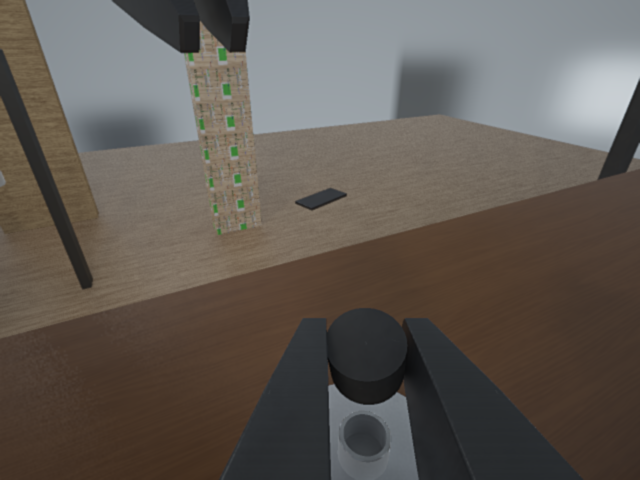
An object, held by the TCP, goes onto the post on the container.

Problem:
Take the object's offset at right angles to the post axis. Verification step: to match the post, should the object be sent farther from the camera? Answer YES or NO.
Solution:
NO
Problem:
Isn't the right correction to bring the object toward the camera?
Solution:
Yes
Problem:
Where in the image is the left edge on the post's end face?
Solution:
[338, 428]
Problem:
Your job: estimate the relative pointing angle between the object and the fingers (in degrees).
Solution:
81
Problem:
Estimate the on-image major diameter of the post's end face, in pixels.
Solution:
55
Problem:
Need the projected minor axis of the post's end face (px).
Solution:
49
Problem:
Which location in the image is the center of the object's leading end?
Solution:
[366, 367]
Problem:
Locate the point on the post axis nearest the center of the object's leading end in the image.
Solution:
[370, 383]
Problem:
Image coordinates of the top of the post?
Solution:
[364, 434]
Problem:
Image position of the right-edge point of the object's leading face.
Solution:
[404, 372]
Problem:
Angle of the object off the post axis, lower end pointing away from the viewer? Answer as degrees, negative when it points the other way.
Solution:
15
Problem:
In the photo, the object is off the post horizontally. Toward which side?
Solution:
The left side
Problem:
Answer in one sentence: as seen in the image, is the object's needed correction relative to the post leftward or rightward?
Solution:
Its needed correction is rightward.
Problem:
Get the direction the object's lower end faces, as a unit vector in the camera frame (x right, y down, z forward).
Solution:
[0.12, 0.72, 0.68]
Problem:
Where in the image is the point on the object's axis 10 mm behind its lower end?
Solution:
[365, 351]
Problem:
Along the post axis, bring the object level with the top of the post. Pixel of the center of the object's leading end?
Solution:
[362, 417]
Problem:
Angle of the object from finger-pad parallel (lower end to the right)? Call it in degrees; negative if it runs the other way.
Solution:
7
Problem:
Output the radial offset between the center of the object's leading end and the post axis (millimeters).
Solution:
5.8
